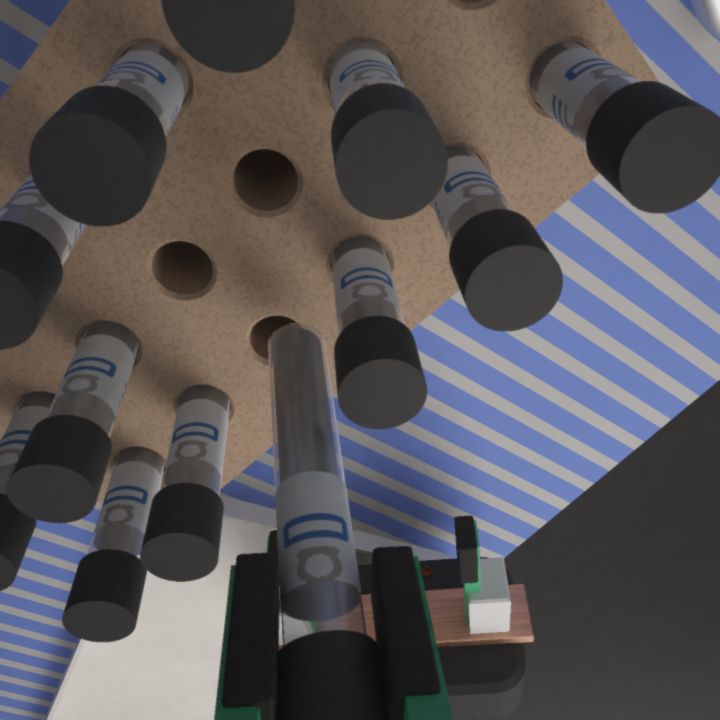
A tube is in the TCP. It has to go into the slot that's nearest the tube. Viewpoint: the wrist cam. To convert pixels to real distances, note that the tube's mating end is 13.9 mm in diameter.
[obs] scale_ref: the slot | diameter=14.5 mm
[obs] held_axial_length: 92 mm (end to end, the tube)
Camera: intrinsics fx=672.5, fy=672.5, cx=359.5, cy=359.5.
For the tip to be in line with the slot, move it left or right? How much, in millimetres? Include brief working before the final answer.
Tip at (296,342), slot at (277,341)
Gap along the axis ≈ 10.1 mm
Pushed straight in, it lands at (296,320)
Its miss has a component of 18.6 px right
Scale that way ≈ 3.88 px/mm
Offset = 18.6 / 3.88 = 4.8 mm
So: 4.8 mm left
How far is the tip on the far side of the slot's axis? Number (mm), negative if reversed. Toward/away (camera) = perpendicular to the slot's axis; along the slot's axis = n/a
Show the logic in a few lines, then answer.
Tip at (296,342), slot at (277,341)
Gap along the axis ≈ 10.1 mm
Pushed straight in, it lands at (296,320)
Its miss has a component of 21.1 px closer to the camera
Scale that way ≈ 3.22 px/mm
Offset = 21.1 / 3.22 = 6.6 mm
So: -6.6
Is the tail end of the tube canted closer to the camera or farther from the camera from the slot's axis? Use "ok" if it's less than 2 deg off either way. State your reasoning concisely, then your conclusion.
Tip at (296,342)
50 mm back along its center line: (312,513)
If it were straight, that would be at (297,495)
The difference has a component of 20.8 px farther from the camera
At about 3.65 px/mm, that's 20.8 / 3.65 = 5.7 mm
Its tail end leans asin(5.7 / 50) = 7° that way, so its tip points closer to the camera
So: Farther
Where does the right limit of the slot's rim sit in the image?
(305,341)
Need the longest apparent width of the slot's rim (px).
56
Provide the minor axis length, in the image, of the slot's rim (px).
45
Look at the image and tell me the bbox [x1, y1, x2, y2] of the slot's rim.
[249, 317, 304, 363]
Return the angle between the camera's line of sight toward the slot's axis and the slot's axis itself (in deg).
34
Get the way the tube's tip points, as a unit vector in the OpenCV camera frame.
[-0.13, -0.67, 0.73]
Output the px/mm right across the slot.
3.8
